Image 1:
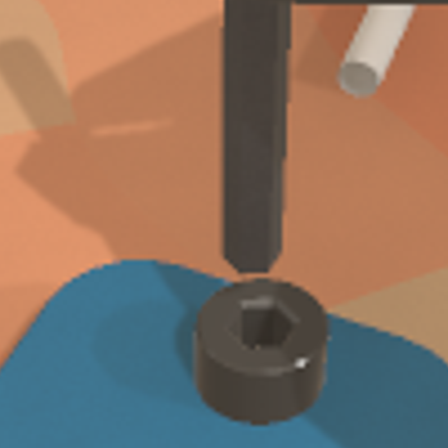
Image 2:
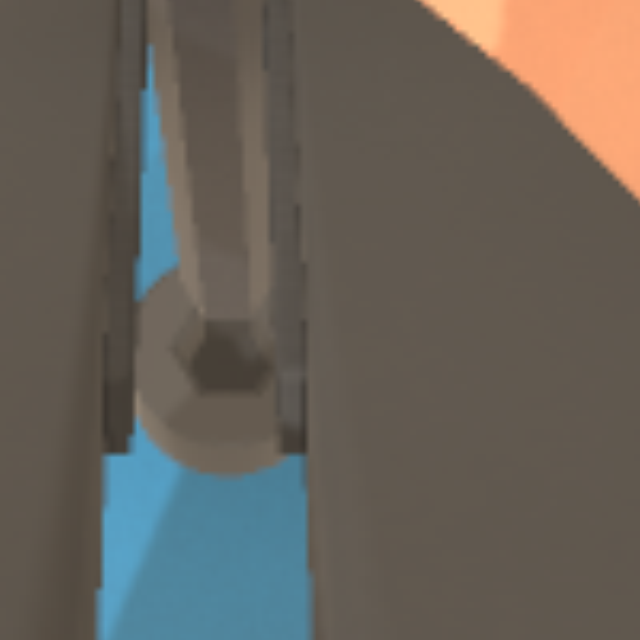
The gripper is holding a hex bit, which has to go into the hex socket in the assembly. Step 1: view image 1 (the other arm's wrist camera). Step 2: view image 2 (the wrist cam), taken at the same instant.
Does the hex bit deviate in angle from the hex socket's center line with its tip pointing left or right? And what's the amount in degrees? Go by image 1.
right, 1.4°

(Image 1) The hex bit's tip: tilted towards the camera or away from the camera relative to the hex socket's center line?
away

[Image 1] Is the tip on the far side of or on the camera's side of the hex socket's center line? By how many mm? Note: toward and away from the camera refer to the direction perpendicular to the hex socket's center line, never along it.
0 mm
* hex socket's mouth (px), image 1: (262,323)
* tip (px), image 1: (251,257)
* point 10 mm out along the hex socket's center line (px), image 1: (266,256)
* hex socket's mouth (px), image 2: (229,346)
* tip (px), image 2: (228,281)
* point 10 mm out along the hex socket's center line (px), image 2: (230,302)
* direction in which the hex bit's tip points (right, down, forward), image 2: [0.04, 0.45, 0.89]
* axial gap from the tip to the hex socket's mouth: 9 mm
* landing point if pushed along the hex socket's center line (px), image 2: (227,324)
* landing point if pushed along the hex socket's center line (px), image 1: (247,319)

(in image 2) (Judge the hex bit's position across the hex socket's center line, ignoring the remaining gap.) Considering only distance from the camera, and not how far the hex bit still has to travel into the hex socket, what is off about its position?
It is too far from the camera

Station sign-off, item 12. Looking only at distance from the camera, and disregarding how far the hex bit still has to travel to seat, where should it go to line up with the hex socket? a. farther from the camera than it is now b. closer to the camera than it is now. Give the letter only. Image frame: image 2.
b

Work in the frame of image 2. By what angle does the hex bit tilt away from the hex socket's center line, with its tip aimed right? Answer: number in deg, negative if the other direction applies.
+2.1

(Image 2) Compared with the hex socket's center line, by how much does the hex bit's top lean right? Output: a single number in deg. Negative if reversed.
-2.1
